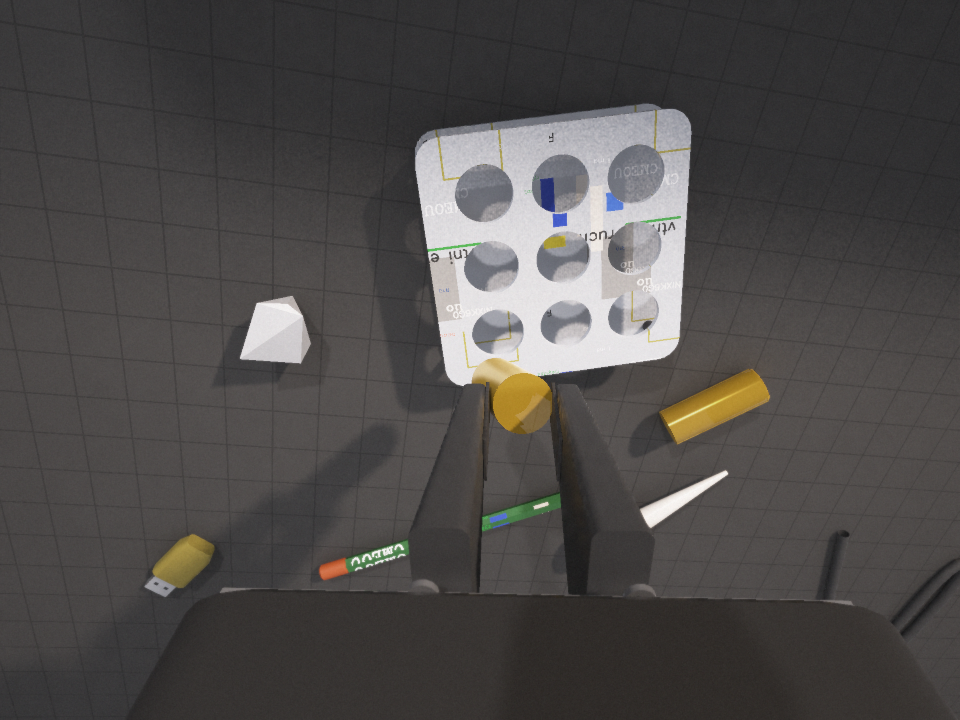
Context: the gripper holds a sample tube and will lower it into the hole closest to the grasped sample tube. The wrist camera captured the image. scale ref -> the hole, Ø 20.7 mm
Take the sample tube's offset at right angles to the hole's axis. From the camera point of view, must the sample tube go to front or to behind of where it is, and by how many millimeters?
To front, 4 mm
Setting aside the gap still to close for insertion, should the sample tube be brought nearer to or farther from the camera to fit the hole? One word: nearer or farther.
nearer
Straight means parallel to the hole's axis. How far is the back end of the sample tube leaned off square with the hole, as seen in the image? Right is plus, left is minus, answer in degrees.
8°
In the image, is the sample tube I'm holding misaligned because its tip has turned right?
No
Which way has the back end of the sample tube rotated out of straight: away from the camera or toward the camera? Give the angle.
Toward the camera, 21°
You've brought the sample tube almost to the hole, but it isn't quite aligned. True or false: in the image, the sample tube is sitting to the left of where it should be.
True
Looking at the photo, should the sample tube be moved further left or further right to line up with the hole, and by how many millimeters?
Further right, 6 mm
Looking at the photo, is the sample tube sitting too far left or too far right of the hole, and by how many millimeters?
Too far left, 6 mm
